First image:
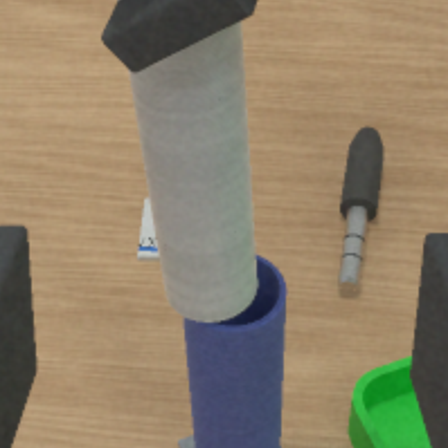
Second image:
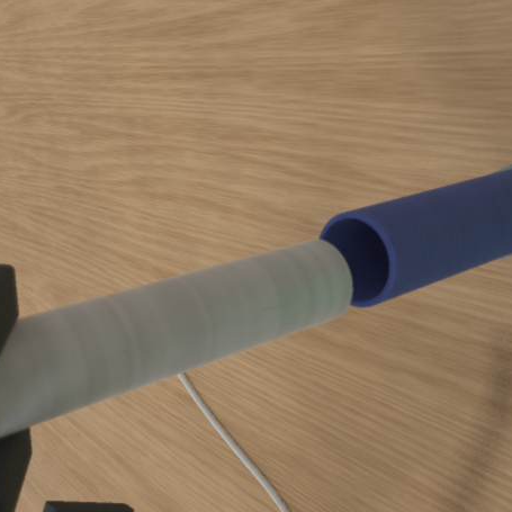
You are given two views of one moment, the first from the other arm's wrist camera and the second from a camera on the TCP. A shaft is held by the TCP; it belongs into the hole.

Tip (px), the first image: (211,285)
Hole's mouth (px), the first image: (233,289)
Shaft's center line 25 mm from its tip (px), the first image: (200,191)
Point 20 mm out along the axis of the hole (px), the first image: (232,218)
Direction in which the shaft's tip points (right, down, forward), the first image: [0.03, 0.54, 0.84]
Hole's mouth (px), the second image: (353,260)
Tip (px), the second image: (320,279)
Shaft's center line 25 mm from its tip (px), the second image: (224,309)
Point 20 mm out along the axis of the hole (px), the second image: (282,282)
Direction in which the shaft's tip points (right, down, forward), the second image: [0.84, -0.24, 0.48]
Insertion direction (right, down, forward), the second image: [0.82, -0.24, 0.52]
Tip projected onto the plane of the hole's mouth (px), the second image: (338,274)
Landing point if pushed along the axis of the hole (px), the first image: (211,303)
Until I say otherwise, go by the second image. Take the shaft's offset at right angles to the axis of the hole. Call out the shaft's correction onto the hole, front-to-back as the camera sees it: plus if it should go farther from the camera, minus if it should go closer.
-5.0 mm
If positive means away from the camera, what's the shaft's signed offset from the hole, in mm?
+5.0 mm
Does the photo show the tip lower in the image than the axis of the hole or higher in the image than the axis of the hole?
Lower
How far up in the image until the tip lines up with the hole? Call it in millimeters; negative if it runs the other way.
1.7
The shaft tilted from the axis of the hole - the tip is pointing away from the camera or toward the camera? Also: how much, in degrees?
2° toward
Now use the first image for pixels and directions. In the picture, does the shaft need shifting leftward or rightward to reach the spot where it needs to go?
It needs shifting rightward.
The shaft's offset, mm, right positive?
-4.2 mm
